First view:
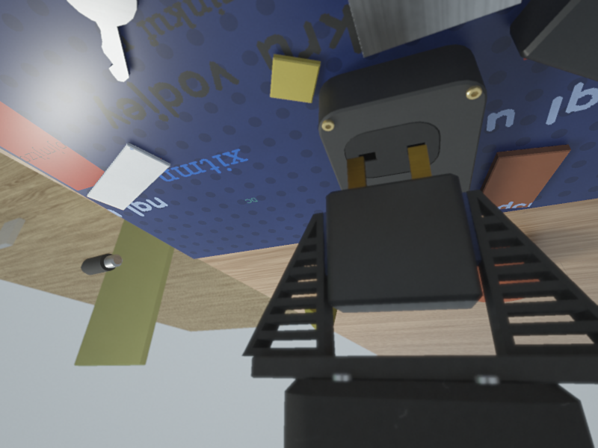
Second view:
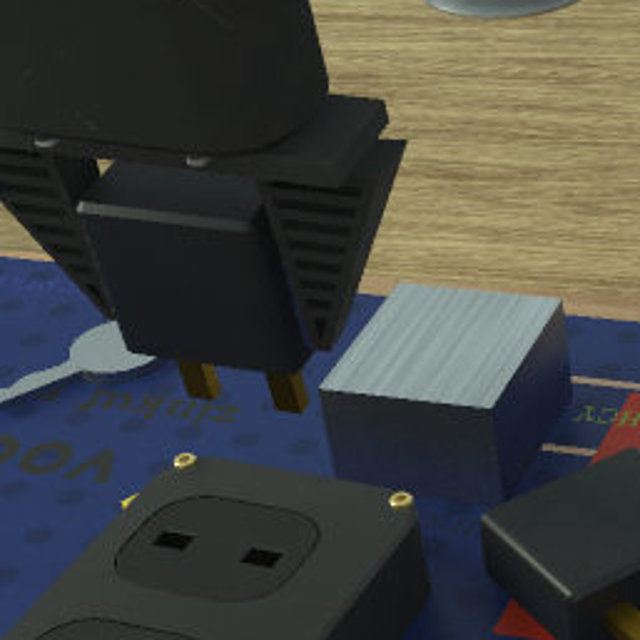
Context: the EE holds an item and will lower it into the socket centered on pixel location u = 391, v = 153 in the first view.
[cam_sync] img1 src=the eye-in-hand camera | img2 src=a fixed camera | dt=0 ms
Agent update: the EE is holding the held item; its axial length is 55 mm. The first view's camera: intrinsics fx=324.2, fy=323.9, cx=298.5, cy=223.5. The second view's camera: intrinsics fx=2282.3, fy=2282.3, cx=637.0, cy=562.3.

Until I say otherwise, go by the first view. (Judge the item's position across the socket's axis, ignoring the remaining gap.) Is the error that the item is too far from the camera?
No
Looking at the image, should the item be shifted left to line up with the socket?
No
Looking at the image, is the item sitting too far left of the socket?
Yes
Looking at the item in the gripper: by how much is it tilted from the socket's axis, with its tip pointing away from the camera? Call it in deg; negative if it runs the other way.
-7
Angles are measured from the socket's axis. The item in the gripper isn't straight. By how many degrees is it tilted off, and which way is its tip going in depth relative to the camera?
7°, tip toward the camera
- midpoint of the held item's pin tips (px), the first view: [385, 154]
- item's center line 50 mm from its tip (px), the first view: [400, 289]
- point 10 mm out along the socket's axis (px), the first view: [393, 170]
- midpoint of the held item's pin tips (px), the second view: [249, 401]
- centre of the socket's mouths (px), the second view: [217, 547]
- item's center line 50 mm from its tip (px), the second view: [188, 211]
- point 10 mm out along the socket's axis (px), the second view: [208, 510]
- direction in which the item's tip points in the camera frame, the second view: [0.13, 0.72, 0.68]
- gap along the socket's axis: 0.0212 m
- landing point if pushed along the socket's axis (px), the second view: [266, 481]
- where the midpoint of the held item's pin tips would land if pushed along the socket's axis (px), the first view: [380, 113]
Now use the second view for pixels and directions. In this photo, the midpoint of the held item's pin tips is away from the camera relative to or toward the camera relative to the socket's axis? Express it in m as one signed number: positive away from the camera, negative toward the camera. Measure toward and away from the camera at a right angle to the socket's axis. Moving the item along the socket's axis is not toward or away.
0.0211
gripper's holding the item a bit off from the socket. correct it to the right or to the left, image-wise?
to the left
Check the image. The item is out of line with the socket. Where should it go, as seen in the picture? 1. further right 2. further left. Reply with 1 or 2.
2
